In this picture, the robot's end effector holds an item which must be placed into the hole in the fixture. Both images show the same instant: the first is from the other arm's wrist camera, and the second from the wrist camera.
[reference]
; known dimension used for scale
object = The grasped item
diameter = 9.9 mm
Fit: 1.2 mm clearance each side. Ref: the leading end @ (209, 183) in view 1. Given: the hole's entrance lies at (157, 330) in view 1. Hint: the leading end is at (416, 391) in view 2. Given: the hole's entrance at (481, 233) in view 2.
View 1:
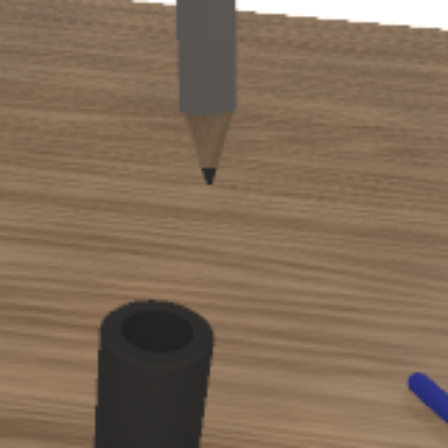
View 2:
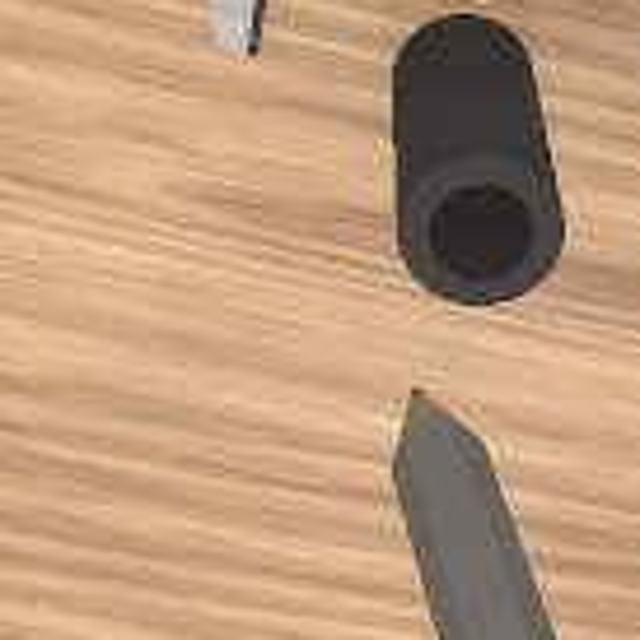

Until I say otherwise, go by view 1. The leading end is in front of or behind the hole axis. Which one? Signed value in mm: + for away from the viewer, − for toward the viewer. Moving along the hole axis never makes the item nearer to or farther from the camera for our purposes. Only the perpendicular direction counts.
9.2
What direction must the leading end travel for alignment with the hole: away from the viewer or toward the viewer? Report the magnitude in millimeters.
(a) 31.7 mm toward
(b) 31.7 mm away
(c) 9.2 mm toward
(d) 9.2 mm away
c
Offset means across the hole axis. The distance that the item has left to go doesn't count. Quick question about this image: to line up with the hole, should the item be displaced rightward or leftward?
It should be displaced leftward.
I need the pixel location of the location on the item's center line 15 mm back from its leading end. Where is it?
(208, 96)
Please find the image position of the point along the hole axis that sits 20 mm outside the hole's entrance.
(166, 226)
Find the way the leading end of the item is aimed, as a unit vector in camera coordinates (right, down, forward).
[0.06, 0.85, 0.52]
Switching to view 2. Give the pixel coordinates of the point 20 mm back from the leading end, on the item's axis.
(447, 488)
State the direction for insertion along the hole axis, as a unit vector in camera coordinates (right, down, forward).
[-0.12, -0.46, 0.88]
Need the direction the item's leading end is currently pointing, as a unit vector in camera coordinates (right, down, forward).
[-0.24, -0.44, 0.86]
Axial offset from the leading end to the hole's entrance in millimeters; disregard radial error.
23.9 mm
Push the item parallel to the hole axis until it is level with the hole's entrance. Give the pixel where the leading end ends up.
(411, 291)
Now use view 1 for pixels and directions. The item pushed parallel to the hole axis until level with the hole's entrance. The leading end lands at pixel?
(194, 304)
